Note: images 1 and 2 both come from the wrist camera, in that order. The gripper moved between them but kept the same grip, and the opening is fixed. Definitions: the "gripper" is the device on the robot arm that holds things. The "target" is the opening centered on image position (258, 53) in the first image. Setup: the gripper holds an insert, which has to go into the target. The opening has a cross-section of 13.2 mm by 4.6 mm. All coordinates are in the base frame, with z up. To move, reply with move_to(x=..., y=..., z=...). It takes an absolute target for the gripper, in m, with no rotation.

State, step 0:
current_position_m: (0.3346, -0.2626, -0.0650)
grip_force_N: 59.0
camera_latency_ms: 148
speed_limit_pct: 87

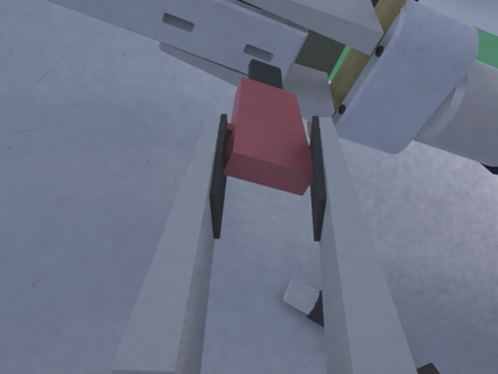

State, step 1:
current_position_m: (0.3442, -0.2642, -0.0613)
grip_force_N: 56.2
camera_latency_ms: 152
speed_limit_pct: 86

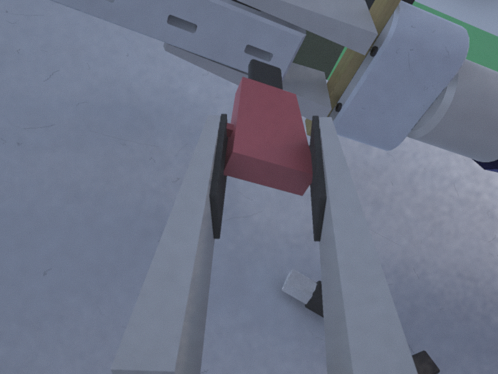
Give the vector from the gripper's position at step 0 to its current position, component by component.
(0.0096, -0.0016, 0.0037)
